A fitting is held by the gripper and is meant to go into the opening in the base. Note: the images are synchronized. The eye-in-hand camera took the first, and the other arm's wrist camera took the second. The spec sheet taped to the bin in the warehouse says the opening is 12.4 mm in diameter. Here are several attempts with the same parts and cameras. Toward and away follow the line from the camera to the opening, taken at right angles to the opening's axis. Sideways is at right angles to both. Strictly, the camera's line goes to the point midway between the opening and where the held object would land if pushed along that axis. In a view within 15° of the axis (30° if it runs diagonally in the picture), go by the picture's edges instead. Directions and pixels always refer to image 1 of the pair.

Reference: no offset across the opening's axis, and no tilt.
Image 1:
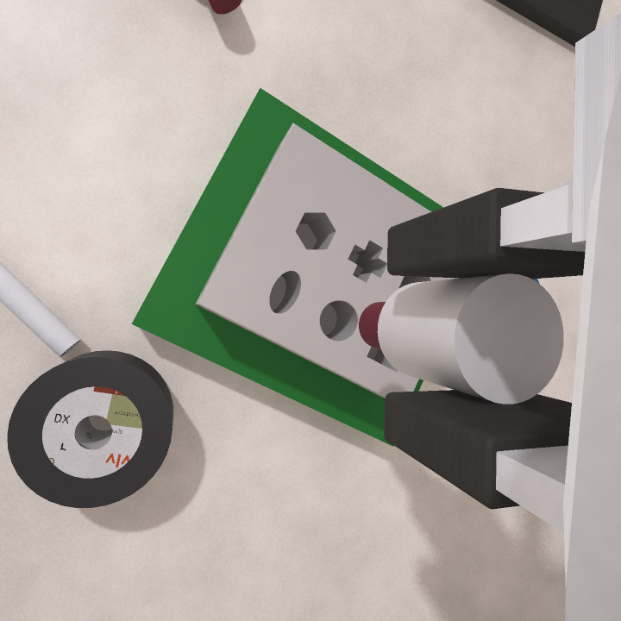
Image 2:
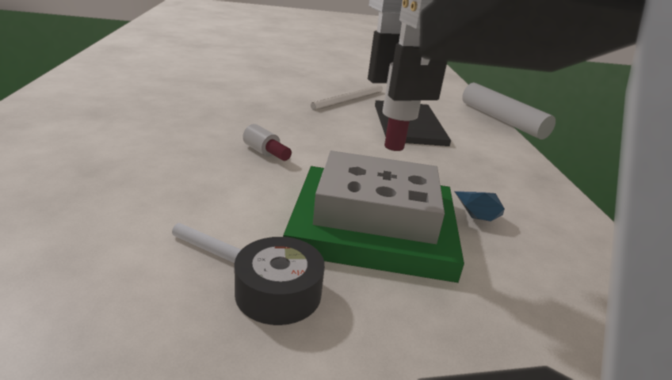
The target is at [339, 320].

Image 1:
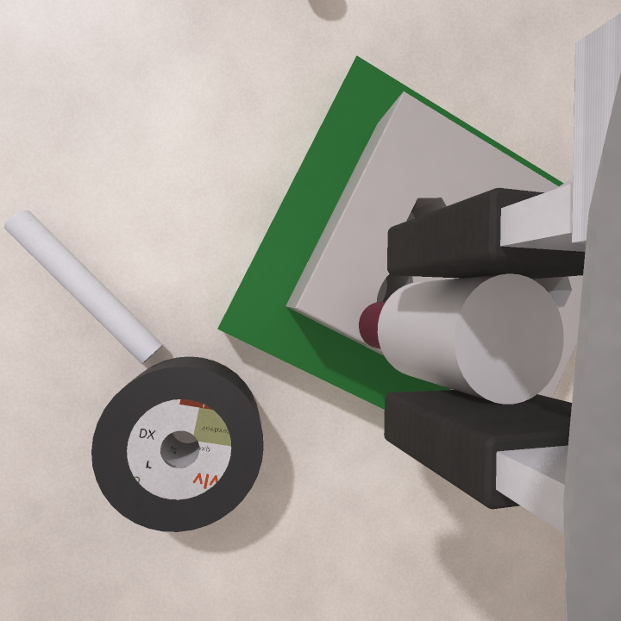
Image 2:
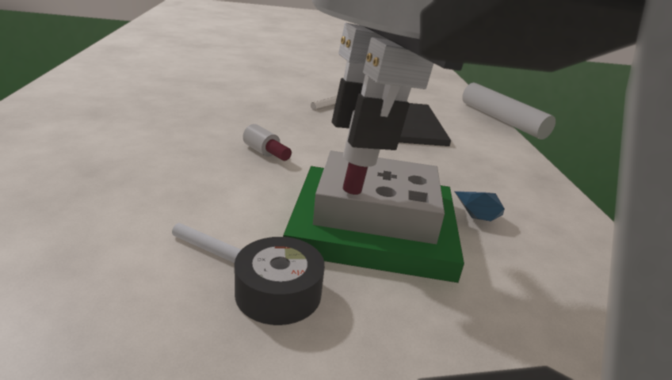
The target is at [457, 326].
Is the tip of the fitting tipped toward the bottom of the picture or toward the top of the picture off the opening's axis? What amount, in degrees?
Down, 2°
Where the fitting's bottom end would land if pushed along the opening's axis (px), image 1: [376, 324]
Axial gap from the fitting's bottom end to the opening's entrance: 2.6 mm

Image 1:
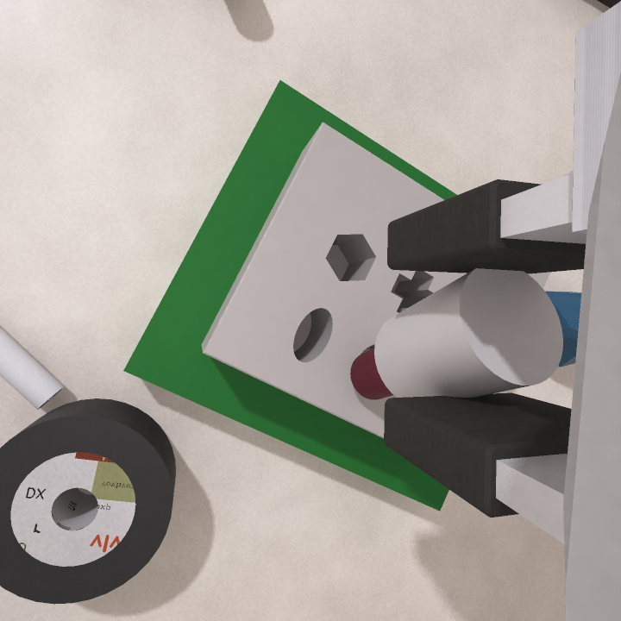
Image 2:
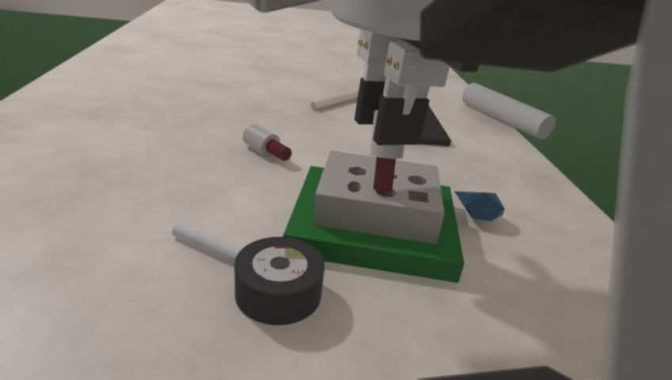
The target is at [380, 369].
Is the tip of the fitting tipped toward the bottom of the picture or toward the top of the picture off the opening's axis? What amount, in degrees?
Down, 20°
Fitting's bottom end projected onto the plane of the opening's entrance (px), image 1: [367, 375]
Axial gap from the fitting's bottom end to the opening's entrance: 2.0 mm

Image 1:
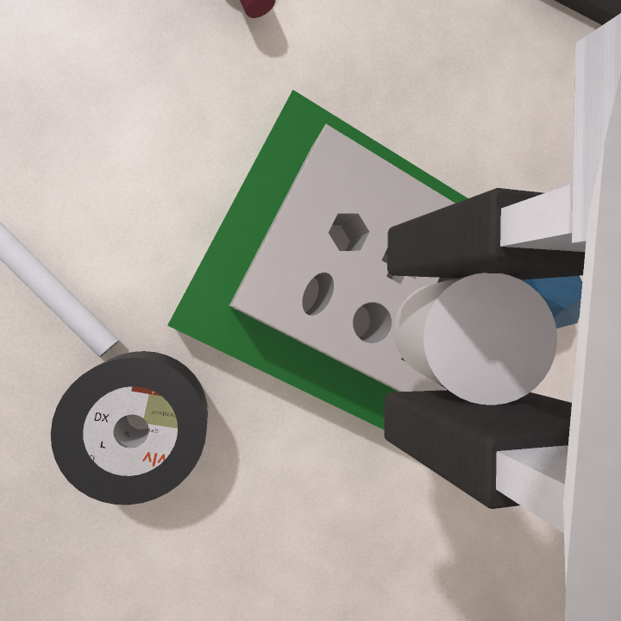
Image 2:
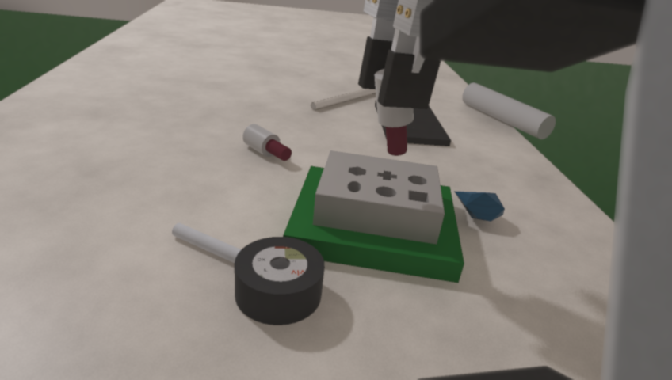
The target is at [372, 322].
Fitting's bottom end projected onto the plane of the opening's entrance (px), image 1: [380, 322]
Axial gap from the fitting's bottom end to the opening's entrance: 26.3 mm

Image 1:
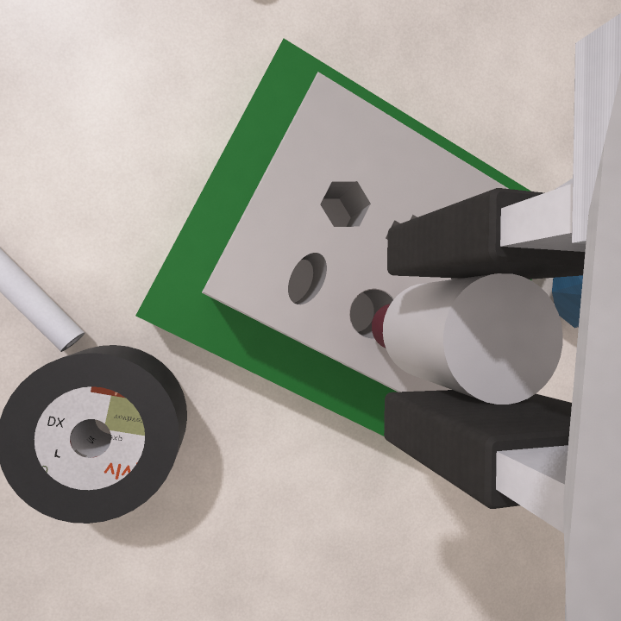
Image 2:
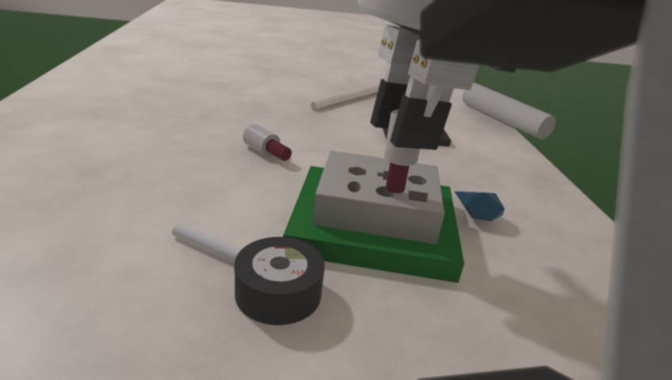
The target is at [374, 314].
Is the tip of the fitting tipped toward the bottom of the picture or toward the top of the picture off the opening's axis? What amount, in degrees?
Down, 2°
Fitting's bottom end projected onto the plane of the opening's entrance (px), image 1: [388, 325]
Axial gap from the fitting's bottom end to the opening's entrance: 3.0 mm
